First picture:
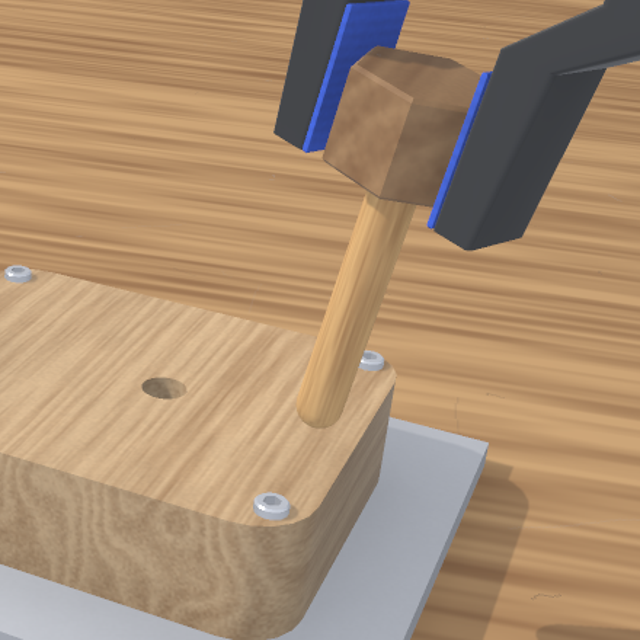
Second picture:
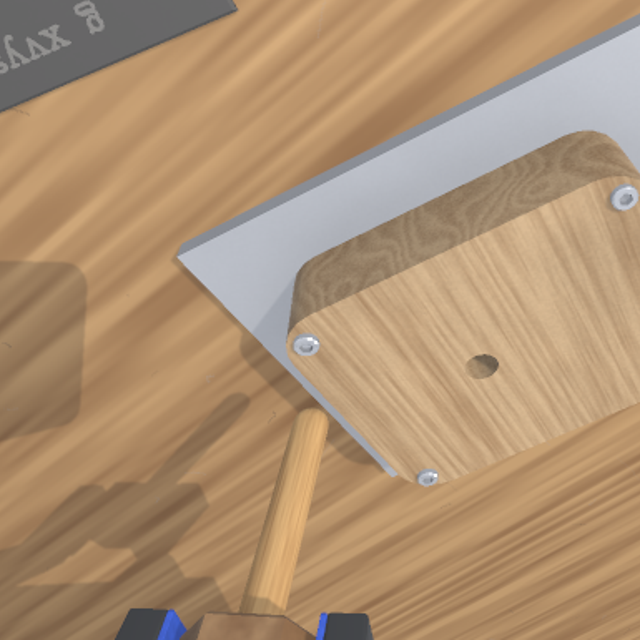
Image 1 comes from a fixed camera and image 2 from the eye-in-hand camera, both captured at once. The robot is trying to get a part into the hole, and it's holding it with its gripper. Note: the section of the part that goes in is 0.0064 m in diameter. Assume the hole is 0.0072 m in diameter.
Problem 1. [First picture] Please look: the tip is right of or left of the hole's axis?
right
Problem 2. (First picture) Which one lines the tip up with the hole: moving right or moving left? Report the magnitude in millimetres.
22 mm left
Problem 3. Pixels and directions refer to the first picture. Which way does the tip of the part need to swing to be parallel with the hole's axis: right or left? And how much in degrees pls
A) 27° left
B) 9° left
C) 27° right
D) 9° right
D
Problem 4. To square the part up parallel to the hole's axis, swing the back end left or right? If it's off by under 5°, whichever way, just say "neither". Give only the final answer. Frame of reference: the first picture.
left
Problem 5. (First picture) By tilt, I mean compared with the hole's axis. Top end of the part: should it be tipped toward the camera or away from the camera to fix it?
away
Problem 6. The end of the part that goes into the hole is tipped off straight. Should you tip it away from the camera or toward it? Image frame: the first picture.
toward
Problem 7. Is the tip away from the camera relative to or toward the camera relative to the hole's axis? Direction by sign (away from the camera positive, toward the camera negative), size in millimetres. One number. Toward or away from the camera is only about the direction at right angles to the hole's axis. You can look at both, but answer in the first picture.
-25
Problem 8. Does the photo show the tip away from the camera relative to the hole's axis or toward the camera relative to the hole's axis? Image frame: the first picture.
toward
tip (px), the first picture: (313, 423)
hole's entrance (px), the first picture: (164, 388)
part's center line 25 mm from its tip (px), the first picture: (367, 266)
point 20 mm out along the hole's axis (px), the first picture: (174, 272)
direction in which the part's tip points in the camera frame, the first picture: [-0.20, 0.85, 0.48]
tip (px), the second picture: (314, 411)
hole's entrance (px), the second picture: (481, 366)
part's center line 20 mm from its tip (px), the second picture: (287, 513)
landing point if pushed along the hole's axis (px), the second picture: (317, 370)
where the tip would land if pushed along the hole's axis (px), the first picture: (303, 489)
